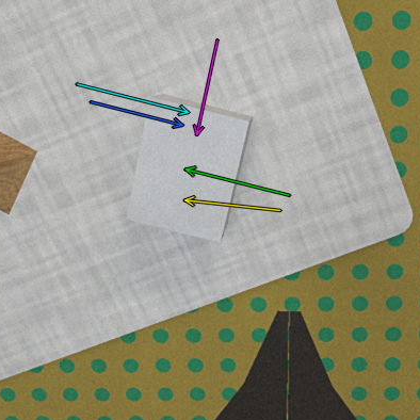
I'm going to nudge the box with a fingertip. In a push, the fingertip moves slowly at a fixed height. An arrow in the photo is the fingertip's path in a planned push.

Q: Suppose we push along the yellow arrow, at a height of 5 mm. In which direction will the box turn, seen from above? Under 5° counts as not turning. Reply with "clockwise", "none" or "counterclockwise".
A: clockwise
